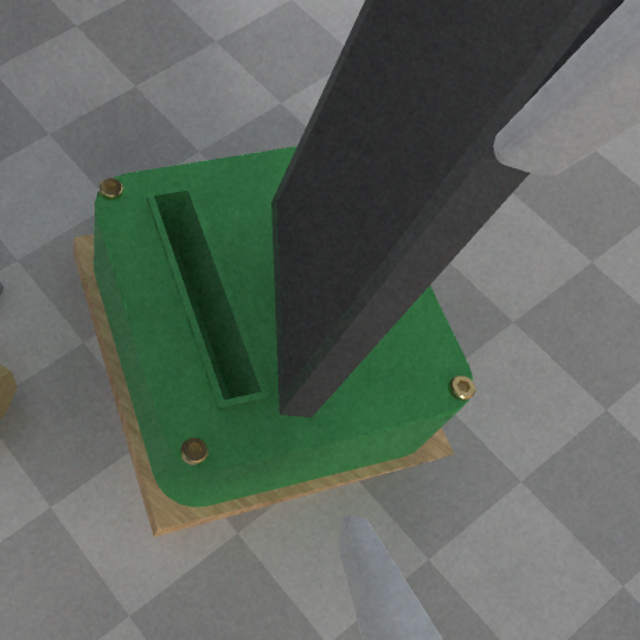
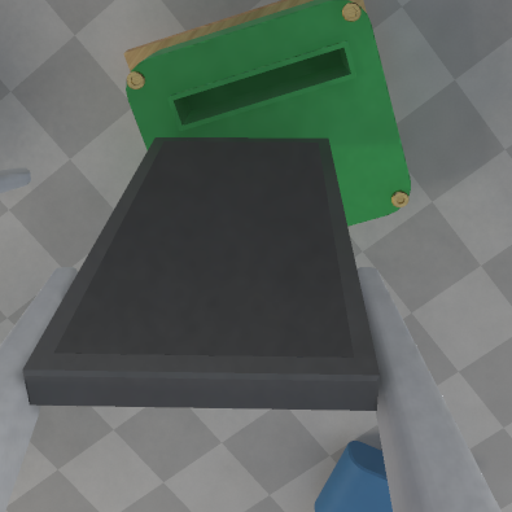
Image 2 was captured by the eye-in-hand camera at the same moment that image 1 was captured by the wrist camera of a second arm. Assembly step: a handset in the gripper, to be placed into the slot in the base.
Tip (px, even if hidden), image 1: (289, 304)
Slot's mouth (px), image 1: (204, 288)
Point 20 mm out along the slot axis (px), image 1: (217, 238)
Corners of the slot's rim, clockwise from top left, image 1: (153, 195), (187, 190), (261, 391), (224, 400)
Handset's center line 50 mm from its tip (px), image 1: (376, 162)
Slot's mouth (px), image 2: (261, 87)
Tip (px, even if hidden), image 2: (242, 147)
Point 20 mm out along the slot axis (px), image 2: (260, 98)
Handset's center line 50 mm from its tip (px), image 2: (231, 210)
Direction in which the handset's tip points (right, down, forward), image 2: [0.02, -0.38, 0.92]
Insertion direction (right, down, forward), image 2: [0.01, -0.31, 0.95]
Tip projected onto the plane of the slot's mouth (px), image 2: (242, 143)
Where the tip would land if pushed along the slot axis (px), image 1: (283, 316)
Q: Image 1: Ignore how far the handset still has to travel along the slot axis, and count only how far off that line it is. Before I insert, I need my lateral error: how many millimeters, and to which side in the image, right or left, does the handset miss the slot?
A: 20.6 mm, right
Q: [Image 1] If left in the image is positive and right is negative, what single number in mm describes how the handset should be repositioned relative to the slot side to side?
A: +20.6 mm
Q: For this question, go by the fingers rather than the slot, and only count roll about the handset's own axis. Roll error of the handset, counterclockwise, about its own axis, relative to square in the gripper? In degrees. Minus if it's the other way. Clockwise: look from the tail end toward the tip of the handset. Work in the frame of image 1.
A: 0
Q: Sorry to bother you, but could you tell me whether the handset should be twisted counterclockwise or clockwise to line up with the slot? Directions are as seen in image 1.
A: Counterclockwise
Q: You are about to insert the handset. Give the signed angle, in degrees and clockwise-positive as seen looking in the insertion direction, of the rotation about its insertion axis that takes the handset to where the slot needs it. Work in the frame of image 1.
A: -17°
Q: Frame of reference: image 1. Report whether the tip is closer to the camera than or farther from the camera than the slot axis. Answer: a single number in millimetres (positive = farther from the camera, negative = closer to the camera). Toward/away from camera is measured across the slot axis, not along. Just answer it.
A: -0.4
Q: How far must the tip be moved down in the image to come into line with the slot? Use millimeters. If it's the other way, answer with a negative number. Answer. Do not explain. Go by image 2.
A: -19.6
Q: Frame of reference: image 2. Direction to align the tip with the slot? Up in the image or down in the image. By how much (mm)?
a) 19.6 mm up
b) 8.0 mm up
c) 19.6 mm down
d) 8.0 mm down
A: a
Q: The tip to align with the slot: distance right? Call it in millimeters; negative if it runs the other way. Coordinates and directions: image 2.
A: 6.6
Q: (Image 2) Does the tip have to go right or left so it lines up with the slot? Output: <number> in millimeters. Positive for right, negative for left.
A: 6.6
